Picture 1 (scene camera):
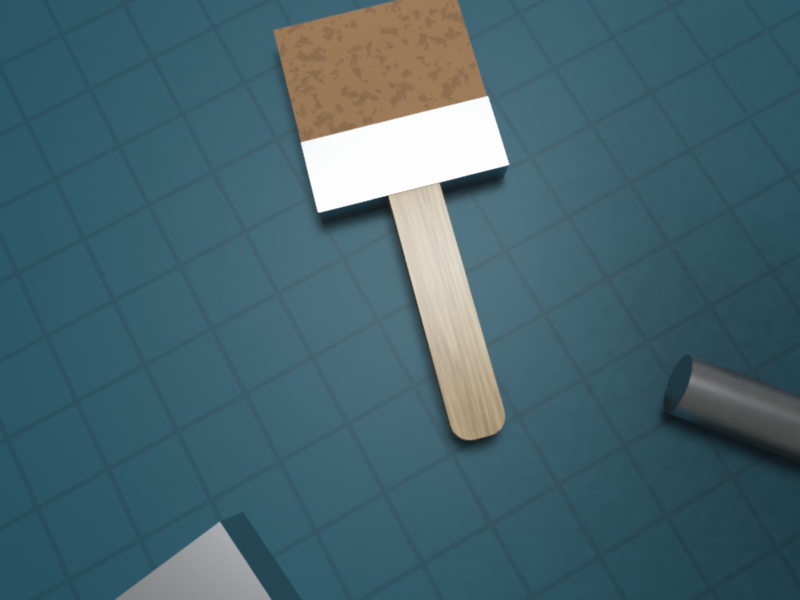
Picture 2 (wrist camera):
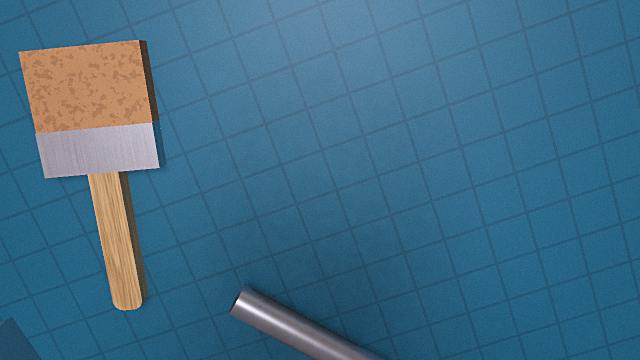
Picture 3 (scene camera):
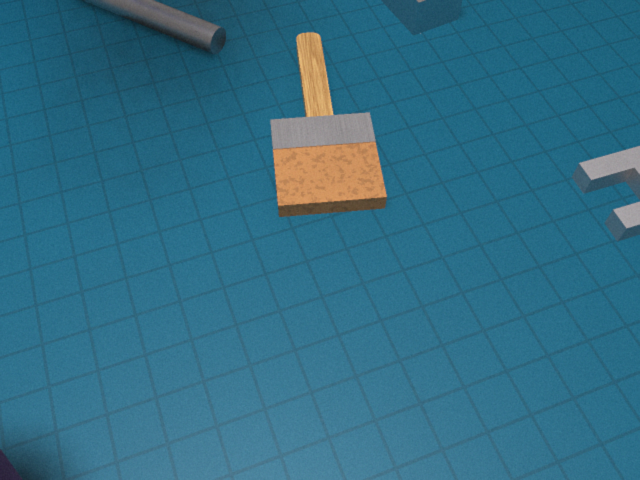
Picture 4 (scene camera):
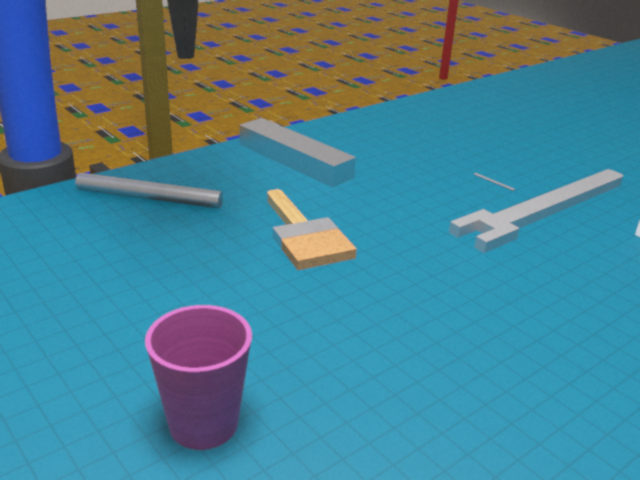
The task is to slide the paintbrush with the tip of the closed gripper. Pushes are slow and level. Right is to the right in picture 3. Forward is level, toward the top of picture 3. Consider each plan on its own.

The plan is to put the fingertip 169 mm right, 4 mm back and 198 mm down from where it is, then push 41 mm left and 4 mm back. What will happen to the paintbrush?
It slides along with almost no turn.

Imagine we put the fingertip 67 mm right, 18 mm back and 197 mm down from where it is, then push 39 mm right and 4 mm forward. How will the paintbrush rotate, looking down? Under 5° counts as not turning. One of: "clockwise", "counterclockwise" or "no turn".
no turn

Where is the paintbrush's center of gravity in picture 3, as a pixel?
(321, 135)

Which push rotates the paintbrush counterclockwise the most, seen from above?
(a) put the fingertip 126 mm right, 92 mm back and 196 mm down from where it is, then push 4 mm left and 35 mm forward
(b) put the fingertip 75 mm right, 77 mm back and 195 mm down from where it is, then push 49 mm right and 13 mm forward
(b)

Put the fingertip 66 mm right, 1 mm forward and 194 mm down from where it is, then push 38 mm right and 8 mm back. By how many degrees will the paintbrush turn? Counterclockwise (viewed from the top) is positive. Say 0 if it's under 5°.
0

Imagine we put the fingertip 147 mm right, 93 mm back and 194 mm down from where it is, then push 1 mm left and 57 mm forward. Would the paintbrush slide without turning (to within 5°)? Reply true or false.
false

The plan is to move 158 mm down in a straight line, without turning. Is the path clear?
Yes.

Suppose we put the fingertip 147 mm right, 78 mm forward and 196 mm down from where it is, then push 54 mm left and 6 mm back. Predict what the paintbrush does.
It slides, and turns counterclockwise by about 15° (seen from above).

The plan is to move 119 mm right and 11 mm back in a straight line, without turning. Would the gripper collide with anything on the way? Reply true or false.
false

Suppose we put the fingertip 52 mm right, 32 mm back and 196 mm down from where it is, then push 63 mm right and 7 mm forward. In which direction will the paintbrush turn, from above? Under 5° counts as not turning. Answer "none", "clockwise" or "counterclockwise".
counterclockwise

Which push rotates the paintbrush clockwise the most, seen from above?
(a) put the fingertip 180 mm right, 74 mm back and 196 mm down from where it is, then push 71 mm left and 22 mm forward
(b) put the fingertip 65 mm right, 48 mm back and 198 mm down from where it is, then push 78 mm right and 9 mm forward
(a)
